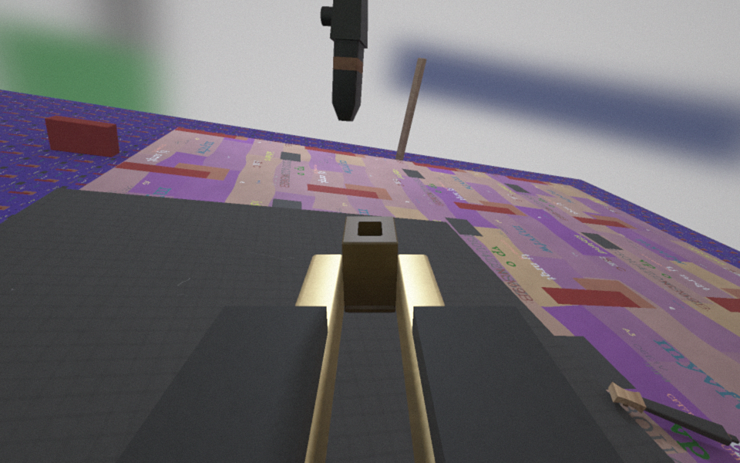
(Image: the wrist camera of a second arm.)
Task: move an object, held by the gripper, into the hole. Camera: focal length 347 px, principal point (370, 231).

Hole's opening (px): (370, 228)
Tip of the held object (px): (345, 121)

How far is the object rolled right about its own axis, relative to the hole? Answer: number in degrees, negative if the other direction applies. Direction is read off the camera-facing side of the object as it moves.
-8.8

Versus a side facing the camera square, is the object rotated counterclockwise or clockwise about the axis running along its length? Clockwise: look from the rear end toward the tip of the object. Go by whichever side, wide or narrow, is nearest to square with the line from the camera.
Clockwise
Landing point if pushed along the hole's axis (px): (348, 212)
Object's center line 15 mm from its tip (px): (348, 62)

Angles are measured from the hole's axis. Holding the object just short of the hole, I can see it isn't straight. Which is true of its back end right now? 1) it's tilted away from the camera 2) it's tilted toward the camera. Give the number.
1
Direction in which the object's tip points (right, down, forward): [-0.07, 0.94, 0.32]

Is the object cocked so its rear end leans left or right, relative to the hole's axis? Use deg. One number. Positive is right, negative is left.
4.4

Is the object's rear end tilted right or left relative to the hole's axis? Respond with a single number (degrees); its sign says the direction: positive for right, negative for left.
4.4

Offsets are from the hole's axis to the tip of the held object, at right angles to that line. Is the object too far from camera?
Yes

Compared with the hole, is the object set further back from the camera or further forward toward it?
Further back
